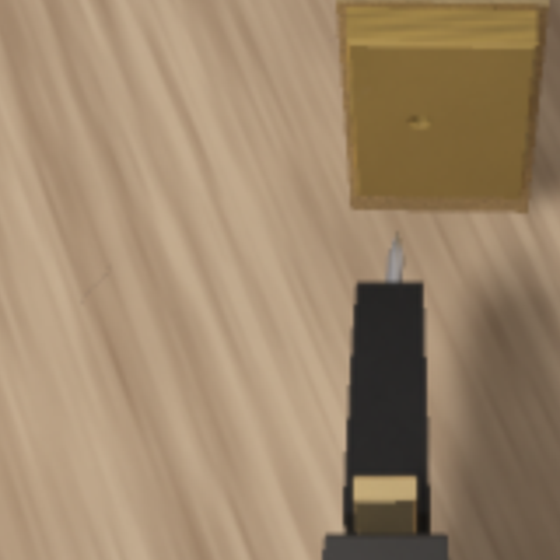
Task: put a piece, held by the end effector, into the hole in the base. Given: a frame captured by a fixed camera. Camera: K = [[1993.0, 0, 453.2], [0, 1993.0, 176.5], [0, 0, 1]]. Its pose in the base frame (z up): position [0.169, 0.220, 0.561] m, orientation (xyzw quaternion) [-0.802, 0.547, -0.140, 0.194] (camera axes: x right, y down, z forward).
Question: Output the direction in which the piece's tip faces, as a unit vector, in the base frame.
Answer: [0.95, 0.30, 0.09]

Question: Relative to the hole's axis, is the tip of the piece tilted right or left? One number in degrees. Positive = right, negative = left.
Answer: 3

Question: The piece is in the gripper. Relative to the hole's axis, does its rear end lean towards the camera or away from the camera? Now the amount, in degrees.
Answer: Unclear from this view: probably between 1° towards and 34° away. I'd look again from closer, or from another side.

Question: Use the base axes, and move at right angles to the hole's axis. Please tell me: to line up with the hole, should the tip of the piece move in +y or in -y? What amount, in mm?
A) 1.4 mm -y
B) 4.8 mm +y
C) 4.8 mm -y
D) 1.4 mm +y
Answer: C

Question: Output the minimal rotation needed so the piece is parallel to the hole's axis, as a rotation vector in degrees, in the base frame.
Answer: [-2, 5, 3]
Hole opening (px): (418, 122)
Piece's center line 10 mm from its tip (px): (394, 268)
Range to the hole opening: 55.5 cm
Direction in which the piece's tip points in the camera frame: [0.06, -0.92, 0.38]
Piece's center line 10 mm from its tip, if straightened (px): (396, 267)
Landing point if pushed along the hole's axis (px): (400, 125)
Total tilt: 6°
